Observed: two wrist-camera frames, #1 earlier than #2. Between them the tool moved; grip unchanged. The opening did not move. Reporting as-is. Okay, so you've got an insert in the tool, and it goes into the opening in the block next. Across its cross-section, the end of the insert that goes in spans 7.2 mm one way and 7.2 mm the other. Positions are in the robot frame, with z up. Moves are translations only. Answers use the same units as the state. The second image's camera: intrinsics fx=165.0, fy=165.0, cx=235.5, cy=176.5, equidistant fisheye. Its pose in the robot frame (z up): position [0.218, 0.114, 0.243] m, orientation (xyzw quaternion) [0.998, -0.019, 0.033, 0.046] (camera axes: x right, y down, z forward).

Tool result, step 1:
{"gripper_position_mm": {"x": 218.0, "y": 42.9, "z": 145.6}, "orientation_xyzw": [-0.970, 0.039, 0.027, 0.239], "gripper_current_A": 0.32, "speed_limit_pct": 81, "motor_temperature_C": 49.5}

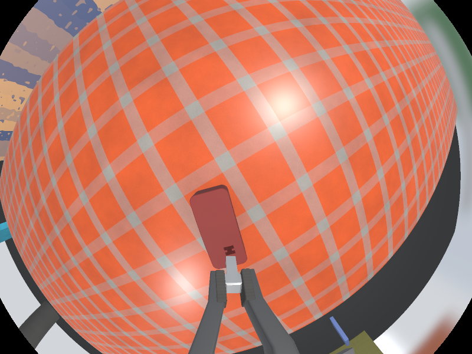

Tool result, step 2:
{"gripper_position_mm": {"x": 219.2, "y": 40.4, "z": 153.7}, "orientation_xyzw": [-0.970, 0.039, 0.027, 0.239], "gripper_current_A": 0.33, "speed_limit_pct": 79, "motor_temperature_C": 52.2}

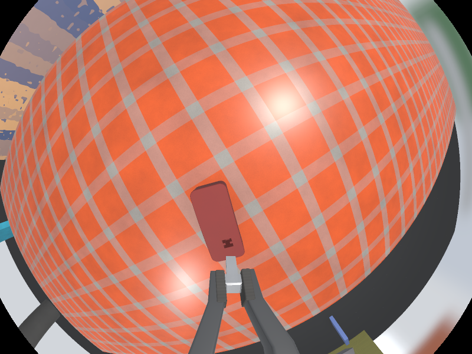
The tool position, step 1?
{"x": 218.0, "y": 42.9, "z": 145.6}

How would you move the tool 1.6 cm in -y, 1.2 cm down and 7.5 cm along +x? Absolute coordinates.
{"x": 294.2, "y": 24.4, "z": 141.7}
